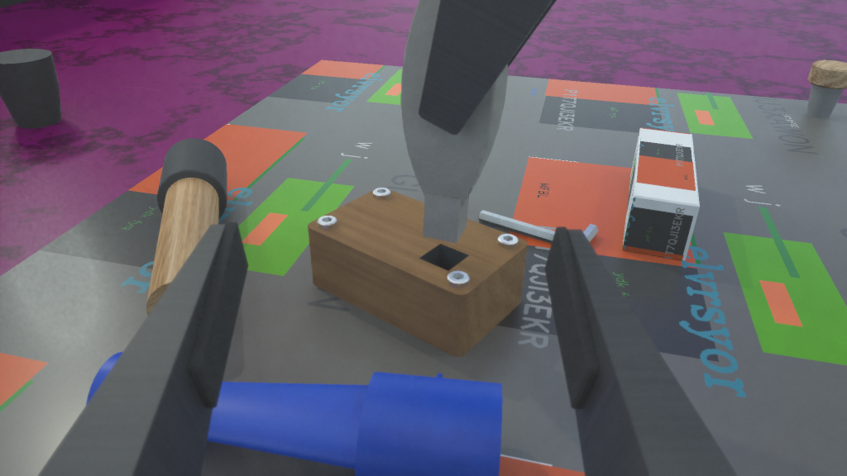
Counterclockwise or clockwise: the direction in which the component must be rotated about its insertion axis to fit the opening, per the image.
clockwise
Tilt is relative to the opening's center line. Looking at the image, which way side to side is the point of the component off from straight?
Left
